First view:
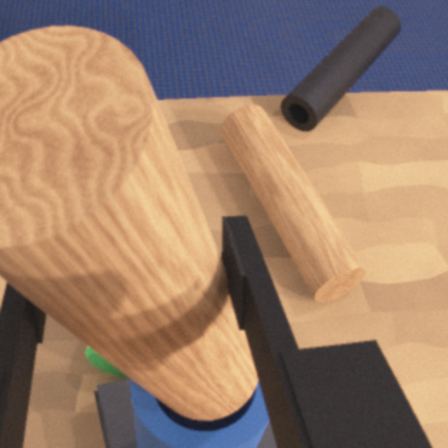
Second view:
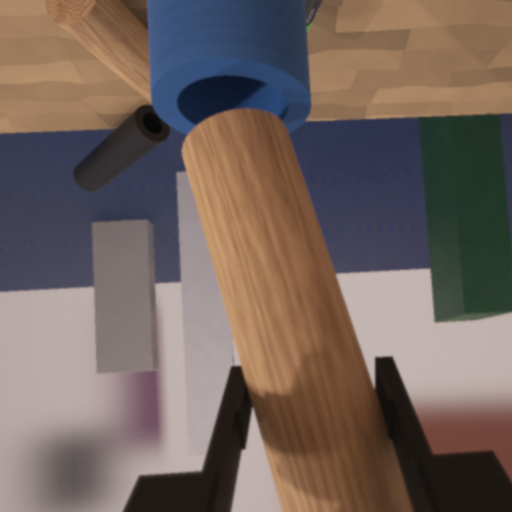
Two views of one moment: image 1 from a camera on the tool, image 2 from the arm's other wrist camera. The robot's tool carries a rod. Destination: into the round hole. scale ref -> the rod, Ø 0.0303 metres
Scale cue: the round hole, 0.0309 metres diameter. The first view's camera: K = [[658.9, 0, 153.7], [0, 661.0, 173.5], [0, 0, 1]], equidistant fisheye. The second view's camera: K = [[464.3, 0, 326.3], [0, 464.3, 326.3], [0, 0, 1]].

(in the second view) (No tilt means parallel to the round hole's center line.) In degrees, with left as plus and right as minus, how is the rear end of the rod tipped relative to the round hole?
-12.5°
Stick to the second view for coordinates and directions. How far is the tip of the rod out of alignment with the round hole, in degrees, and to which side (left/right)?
12.5 degrees, left
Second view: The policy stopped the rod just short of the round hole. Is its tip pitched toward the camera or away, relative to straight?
Its tip is pitched away from the camera.
